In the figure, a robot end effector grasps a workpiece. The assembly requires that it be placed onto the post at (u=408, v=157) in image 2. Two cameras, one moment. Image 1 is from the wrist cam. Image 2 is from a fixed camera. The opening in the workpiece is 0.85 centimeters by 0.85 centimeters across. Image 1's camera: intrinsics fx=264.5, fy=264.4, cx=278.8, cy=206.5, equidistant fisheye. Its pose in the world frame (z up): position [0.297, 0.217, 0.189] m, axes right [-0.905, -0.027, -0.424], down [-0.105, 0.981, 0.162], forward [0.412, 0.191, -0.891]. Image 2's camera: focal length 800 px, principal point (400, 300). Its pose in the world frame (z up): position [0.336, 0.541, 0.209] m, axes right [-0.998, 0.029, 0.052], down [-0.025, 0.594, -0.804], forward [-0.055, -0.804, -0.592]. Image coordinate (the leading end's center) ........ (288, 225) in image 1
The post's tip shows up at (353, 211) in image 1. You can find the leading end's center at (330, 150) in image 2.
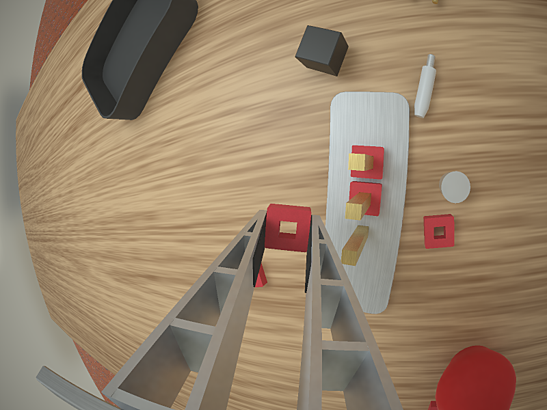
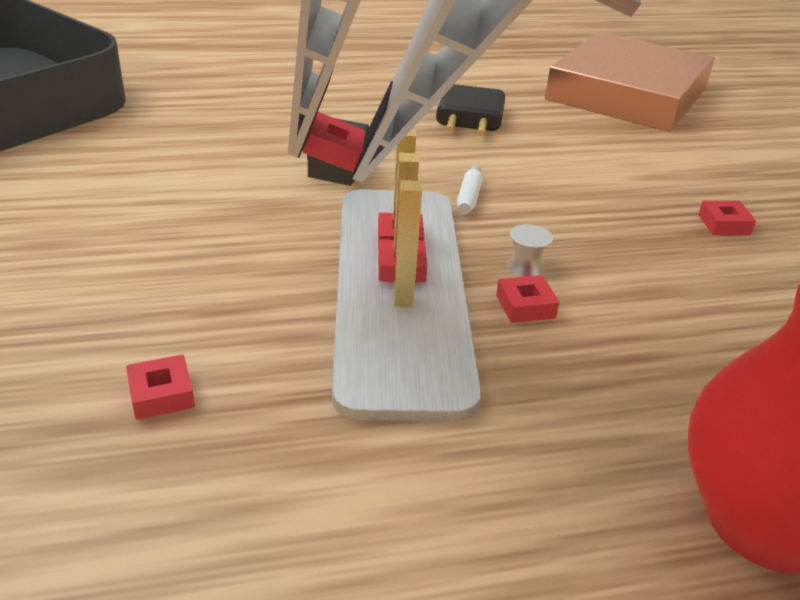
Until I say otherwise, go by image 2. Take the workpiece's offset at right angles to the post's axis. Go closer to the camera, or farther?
Farther.

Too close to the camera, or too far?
Too close.

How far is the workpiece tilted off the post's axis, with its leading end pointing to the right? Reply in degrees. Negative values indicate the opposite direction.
-20
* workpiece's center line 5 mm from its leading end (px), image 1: (287, 227)
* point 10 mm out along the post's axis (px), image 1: (349, 215)
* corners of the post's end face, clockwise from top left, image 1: (346, 202), (362, 204), (360, 220), (344, 218)
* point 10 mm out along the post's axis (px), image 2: (410, 134)
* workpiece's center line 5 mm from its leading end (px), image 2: (334, 139)
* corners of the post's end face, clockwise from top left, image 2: (398, 152), (418, 153), (419, 162), (399, 161)
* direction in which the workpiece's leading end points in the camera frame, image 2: [-0.39, 0.74, 0.56]
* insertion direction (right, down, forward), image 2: [-0.05, 0.80, 0.59]
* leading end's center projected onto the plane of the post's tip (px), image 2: (330, 165)
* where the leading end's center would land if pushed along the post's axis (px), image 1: (293, 222)

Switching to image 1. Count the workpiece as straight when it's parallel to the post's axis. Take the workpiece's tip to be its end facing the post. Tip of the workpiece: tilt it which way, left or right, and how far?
20° to the right

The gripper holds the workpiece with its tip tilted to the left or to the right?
The tip is tilted to the left.
